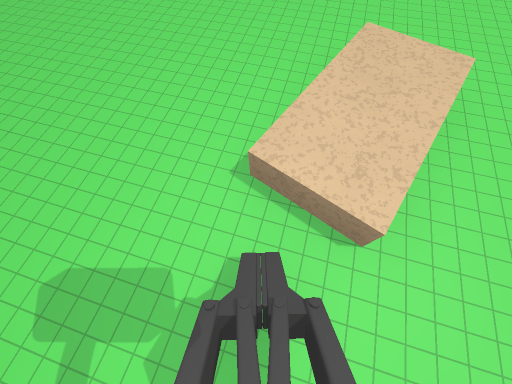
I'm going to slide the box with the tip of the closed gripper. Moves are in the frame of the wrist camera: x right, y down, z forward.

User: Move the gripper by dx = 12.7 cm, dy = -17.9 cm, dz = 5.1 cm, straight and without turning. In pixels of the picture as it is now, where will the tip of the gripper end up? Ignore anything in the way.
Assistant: [414, 25]

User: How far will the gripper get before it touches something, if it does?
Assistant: About 4.0 cm

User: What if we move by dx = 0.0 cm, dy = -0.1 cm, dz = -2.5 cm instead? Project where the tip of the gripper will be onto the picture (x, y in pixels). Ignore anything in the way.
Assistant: [261, 278]

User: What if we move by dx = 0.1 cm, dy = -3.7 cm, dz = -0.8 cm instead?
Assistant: [262, 201]
